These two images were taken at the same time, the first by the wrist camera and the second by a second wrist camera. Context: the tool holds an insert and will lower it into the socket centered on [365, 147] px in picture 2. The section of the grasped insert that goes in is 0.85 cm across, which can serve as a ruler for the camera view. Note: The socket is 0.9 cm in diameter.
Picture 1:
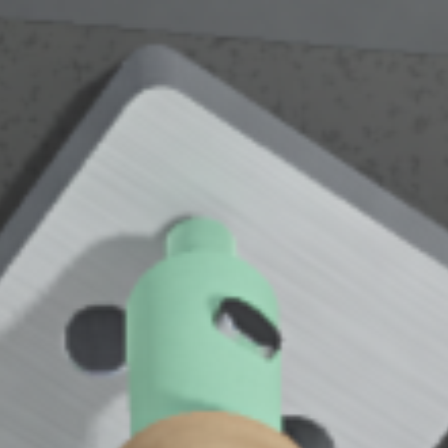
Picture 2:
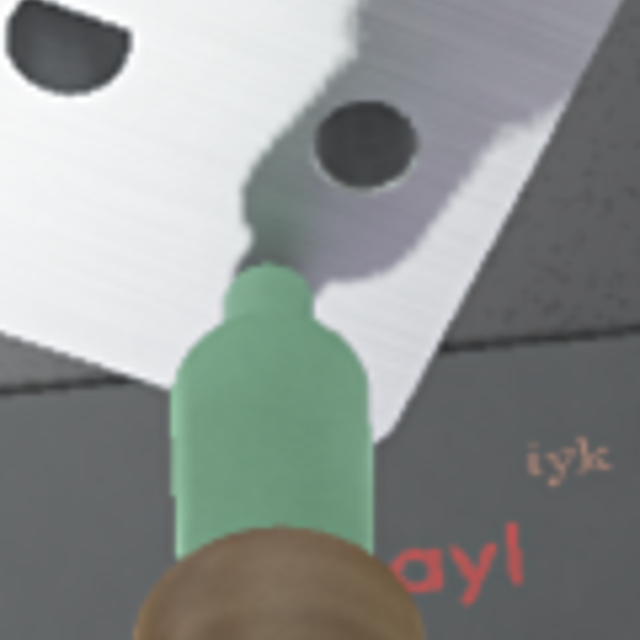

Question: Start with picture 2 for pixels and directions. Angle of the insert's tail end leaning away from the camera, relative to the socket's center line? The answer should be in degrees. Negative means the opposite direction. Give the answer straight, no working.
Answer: -6

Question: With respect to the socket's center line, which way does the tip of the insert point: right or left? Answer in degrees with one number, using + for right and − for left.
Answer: -1

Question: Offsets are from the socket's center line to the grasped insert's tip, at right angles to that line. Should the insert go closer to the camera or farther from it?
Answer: Closer
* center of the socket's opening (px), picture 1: (101, 340)
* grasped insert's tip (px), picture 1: (200, 248)
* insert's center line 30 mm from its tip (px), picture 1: (204, 391)
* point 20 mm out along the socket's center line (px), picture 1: (102, 423)
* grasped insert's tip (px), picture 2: (268, 304)
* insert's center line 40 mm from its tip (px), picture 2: (276, 574)
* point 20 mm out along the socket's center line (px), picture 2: (372, 277)
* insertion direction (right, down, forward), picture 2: [0.00, -0.41, 0.91]
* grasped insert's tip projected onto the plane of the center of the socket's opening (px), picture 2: (268, 289)
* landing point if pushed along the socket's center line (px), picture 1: (199, 240)

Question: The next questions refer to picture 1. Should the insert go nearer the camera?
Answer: No

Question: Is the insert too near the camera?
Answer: Yes
